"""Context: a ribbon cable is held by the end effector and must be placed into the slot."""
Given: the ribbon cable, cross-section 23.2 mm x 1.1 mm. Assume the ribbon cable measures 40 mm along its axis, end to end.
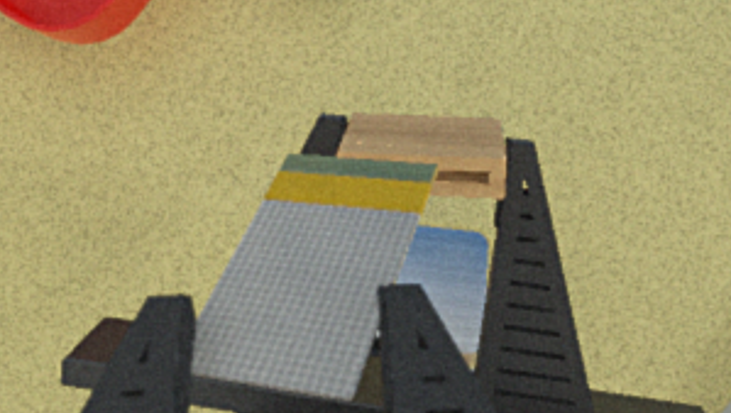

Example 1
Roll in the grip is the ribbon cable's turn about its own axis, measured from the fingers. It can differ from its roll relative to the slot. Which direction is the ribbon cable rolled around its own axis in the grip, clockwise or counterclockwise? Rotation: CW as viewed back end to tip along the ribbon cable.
counterclockwise
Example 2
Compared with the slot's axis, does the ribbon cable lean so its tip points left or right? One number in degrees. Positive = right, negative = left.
+8
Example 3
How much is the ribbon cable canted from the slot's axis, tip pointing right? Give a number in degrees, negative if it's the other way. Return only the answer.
+8
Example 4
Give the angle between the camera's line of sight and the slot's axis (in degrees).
21°
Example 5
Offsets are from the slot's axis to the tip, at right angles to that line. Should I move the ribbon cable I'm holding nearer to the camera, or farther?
I should move it farther.
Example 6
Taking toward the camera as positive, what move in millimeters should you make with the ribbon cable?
-10.4 mm
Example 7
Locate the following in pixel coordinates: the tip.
(361, 161)
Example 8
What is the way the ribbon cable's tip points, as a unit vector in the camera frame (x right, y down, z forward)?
[0.30, -0.63, 0.72]
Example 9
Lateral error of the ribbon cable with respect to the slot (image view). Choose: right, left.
Left
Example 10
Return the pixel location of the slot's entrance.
(420, 175)
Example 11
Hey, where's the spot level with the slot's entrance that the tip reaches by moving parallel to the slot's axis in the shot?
(376, 109)
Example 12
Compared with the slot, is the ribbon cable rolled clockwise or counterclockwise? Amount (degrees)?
counterclockwise, 6°
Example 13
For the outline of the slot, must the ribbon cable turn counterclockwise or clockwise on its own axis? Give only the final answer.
clockwise
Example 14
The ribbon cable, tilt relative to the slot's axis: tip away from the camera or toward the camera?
toward
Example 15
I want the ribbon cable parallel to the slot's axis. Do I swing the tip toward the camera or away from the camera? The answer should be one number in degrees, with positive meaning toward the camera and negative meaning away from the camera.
-24
